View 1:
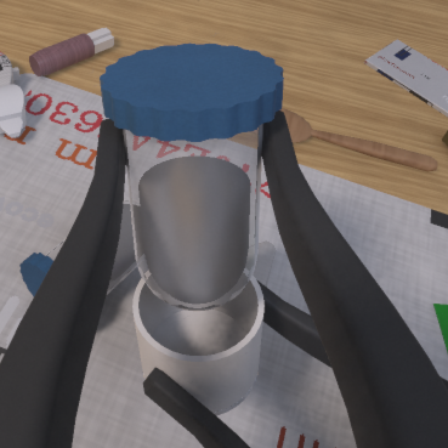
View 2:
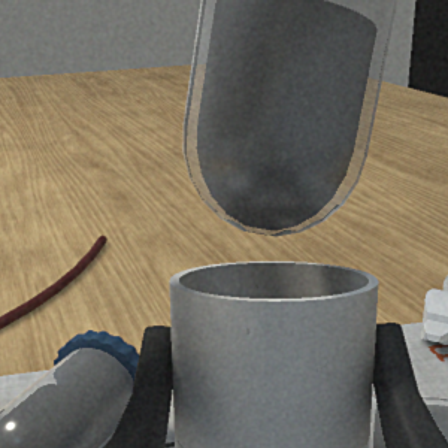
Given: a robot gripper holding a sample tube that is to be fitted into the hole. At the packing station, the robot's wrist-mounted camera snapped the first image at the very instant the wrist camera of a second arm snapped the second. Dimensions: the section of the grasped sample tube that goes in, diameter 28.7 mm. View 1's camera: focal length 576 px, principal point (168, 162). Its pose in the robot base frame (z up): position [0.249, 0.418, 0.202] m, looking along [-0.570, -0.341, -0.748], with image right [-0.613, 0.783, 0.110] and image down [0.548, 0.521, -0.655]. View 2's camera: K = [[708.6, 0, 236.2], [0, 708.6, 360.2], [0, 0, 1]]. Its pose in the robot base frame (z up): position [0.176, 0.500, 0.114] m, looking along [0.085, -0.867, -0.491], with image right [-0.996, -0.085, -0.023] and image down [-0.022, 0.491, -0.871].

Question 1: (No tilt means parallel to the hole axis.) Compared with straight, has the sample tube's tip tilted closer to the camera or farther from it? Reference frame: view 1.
Closer to the camera.
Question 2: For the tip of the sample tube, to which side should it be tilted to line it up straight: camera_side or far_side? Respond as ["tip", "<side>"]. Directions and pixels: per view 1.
["tip", "far_side"]
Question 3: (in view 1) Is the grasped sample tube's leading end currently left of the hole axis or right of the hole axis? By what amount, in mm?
left, 0.1 mm
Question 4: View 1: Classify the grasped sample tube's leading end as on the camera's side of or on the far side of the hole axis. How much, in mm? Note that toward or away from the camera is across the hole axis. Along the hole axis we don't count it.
camera's side, 2.8 mm
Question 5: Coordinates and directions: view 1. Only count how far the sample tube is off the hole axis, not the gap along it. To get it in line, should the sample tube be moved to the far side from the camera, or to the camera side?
To the far side from the camera, 2.8 mm.
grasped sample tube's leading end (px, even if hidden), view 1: (197, 293)
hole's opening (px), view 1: (197, 301)
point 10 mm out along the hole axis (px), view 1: (197, 277)
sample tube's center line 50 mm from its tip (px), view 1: (192, 107)
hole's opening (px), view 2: (273, 278)
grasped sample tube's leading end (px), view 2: (259, 233)
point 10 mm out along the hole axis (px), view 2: (273, 216)
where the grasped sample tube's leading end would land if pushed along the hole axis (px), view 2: (258, 280)
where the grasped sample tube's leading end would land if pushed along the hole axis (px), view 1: (197, 310)
